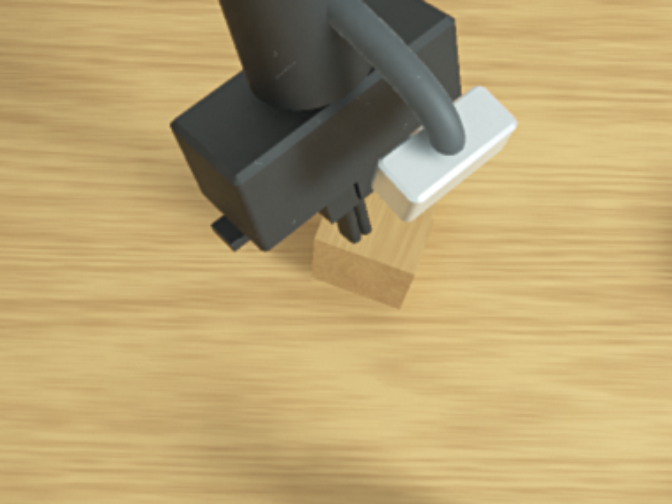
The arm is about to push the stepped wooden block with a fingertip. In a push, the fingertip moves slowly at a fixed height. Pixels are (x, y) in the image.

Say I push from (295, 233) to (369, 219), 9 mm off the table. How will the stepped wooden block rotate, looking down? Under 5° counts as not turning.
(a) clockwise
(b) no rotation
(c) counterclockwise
a
